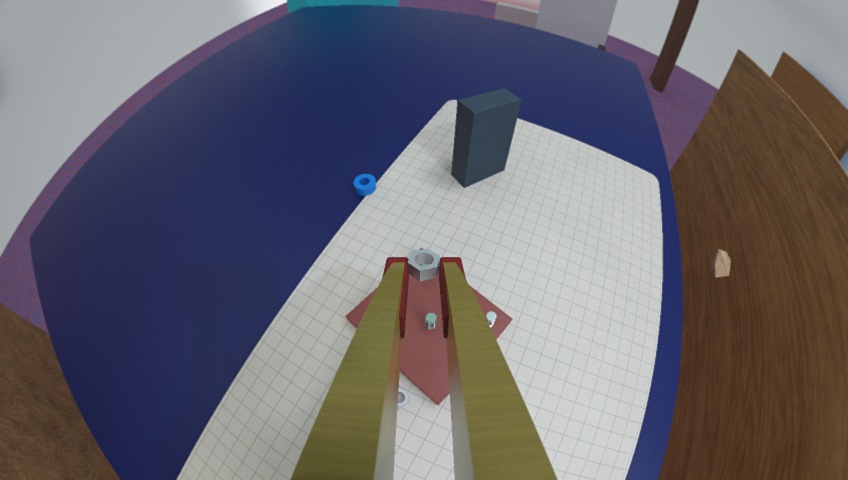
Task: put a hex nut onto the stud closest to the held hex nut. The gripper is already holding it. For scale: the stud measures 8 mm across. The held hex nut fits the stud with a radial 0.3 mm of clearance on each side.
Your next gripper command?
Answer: Swing the hex nut's top 17° toward the camera, pivoting on its bottom. Shift the hex nut 4.9 mm right and 9.2 mm away from the camera. Then slide it straight on.
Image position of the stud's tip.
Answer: (431, 317)
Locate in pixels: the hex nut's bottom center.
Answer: (423, 270)
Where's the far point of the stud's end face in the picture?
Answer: (431, 312)
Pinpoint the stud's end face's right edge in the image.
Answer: (436, 317)
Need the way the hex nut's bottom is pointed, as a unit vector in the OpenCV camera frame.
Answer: [-0.01, 0.78, 0.63]
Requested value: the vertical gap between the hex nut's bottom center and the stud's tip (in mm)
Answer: 88.5
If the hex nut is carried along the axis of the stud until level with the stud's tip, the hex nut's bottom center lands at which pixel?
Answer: (423, 329)
